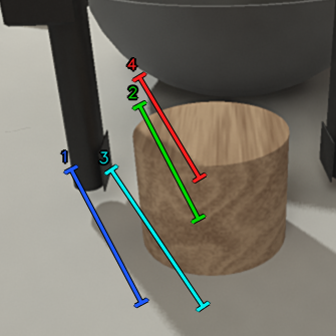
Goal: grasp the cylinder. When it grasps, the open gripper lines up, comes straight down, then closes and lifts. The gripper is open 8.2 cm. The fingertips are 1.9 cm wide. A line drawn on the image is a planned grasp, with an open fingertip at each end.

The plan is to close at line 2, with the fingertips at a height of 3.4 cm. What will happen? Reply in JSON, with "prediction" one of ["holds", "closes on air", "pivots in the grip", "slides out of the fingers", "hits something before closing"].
{"prediction": "holds"}
